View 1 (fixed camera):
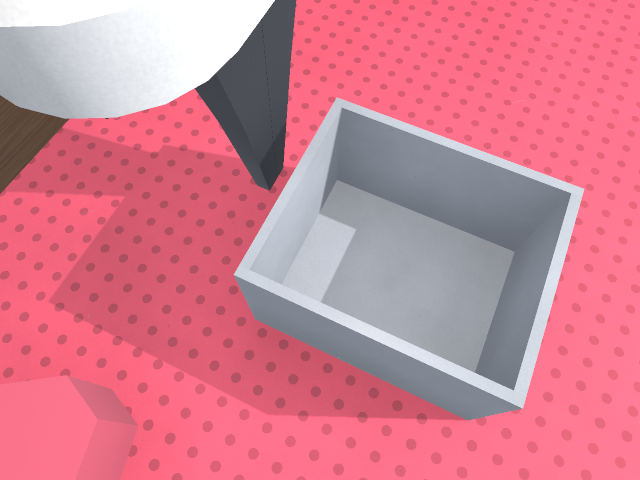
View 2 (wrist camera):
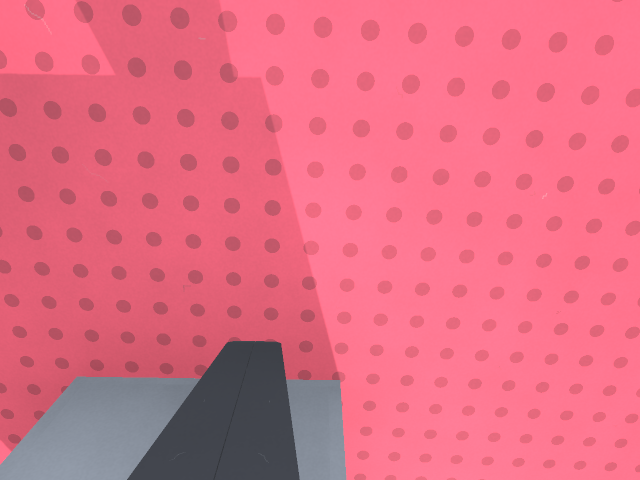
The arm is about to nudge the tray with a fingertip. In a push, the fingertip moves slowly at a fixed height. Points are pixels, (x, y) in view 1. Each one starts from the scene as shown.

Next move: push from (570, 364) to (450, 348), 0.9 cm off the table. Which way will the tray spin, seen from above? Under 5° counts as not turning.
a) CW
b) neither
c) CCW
a

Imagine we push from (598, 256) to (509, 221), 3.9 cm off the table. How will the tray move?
It slides, and turns counterclockwise by about 5° (seen from above).

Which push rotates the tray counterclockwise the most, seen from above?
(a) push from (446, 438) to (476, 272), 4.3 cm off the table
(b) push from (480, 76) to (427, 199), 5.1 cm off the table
(a)
